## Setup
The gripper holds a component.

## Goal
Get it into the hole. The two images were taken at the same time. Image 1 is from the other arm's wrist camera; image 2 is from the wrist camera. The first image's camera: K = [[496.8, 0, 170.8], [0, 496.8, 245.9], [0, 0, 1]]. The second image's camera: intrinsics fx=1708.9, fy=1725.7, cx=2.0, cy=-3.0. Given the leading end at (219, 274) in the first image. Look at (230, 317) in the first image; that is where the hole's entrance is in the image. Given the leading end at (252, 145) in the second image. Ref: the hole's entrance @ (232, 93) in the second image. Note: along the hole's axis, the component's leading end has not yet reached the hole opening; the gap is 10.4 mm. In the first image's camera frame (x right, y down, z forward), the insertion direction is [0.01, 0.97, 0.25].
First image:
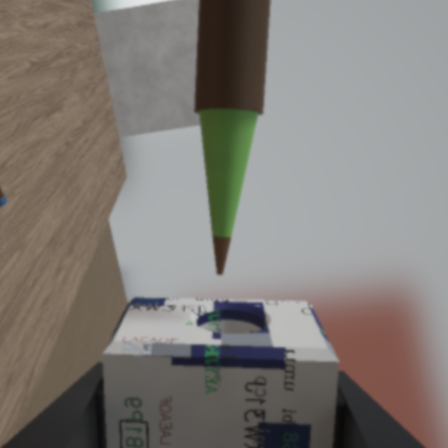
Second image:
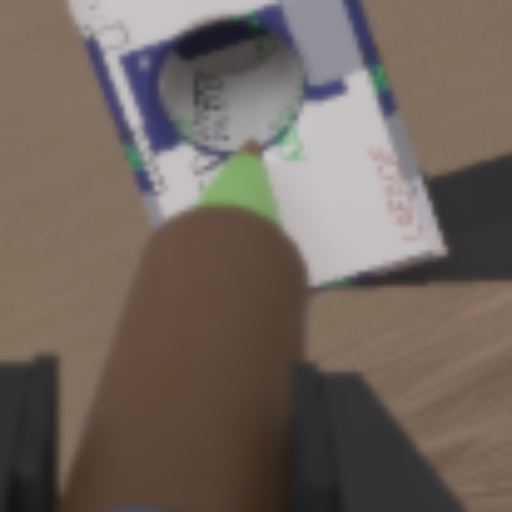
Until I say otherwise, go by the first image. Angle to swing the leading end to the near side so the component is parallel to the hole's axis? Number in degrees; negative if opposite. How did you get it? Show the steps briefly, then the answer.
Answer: Leading end at (219, 274)
50 mm back along its center line: (232, 35)
If it were straight, that would be at (223, 29)
The difference has a component of 4.4 px to the far side
At about 0.84 px/mm, that's 4.4 / 0.84 = 5.2 mm
Its back end leans asin(5.2 / 50) = 6° that way, so its leading end points to the near side
Answer: -6

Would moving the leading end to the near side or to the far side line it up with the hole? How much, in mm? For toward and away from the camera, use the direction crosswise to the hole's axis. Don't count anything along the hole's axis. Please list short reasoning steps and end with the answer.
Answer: The first image: leading end at (219, 274), hole at (230, 317)
The second image: leading end at (252, 145), hole at (232, 93)
Let g be the gap along the axis, d the offset away from the first image's camera, and s the offset to the right in the first image
s ≈ -2.5 mm
In the first image it looks 9.2 mm out along the axis: 0.92 g + 0.38 d = 9.2
In the second image it looks 1.5 mm across the axis (right is positive): -0.97 d - 0.22 s = 1.5
Solving: g = 10.4 mm, d = -1.0 mm
Answer: 1.0 mm to the far side

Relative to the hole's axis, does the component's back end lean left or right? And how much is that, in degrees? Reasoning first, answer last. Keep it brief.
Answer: Leading end at (219, 274)
50 mm back along its center line: (232, 35)
If it were straight, that would be at (223, 29)
The difference has a component of 9.4 px right
At about 5.04 px/mm, that's 9.4 / 5.04 = 1.9 mm
Its back end leans asin(1.9 / 50) = 2° that way, so its leading end points left
Answer: 2° right
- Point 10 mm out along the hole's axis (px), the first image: (231, 275)
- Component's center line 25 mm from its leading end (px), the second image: (232, 240)
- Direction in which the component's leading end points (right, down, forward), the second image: [0.21, -0.25, 0.94]
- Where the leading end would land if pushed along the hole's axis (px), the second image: (248, 112)
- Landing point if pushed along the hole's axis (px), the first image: (219, 318)

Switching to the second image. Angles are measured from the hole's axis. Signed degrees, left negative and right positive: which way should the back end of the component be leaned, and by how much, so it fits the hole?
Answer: +6°

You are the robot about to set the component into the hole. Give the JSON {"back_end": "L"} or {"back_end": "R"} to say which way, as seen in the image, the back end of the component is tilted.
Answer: {"back_end": "L"}
